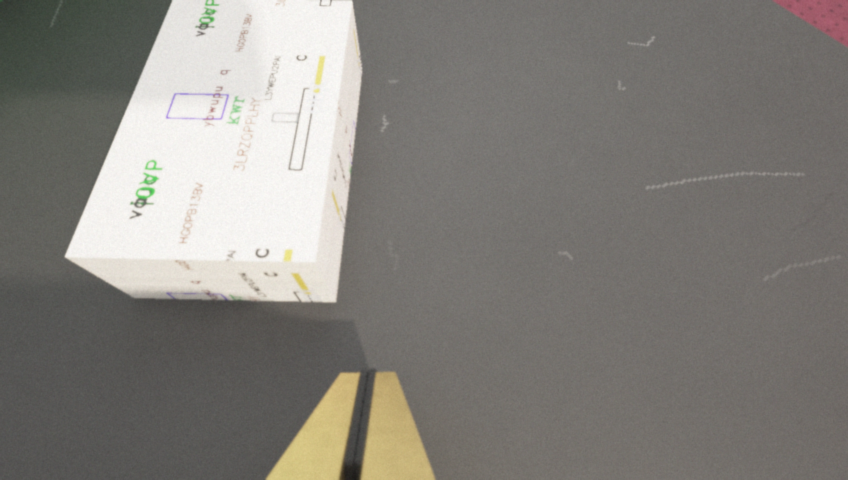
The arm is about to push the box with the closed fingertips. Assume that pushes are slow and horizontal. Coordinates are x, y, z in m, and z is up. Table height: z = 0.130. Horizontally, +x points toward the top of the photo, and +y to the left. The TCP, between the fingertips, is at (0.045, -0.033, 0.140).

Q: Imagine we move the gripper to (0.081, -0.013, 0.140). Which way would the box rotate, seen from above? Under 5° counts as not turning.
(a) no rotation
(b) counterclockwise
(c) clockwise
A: a
